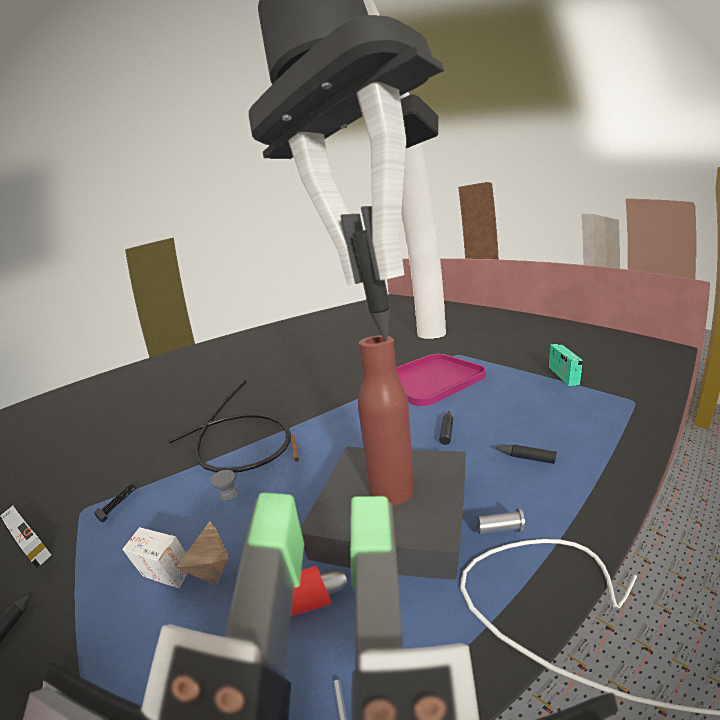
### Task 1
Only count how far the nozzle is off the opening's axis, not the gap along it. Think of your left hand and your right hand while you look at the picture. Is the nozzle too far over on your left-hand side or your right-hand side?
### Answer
It's too far over on the right-hand side.

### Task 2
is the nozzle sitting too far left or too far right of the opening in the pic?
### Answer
too far right

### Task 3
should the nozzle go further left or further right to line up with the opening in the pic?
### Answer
further left

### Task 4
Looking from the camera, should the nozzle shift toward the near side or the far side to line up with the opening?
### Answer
Far side

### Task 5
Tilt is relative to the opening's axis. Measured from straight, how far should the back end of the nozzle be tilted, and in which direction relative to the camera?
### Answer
3°, away from the camera

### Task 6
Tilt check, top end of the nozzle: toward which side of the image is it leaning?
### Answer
Left
